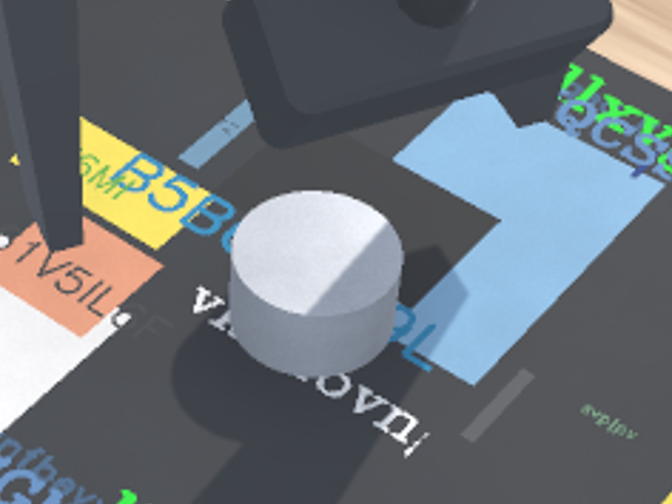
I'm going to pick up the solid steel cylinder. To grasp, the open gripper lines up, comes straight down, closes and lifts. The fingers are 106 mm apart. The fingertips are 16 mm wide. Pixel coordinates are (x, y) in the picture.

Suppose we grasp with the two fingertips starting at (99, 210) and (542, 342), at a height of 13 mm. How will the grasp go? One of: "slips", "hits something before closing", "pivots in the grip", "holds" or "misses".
holds
